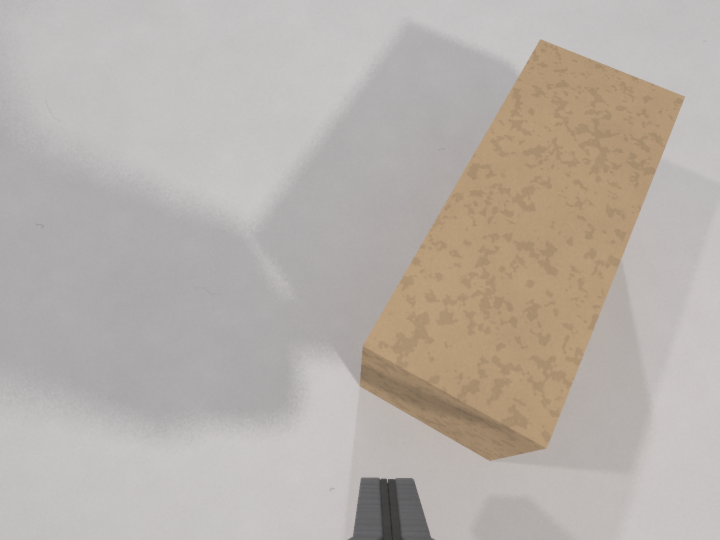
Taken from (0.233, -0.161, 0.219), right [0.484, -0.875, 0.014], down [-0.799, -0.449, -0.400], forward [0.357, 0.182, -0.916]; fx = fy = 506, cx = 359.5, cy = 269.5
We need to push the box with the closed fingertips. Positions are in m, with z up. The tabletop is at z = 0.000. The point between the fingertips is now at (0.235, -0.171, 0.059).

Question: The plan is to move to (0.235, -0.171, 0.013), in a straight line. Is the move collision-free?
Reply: Yes
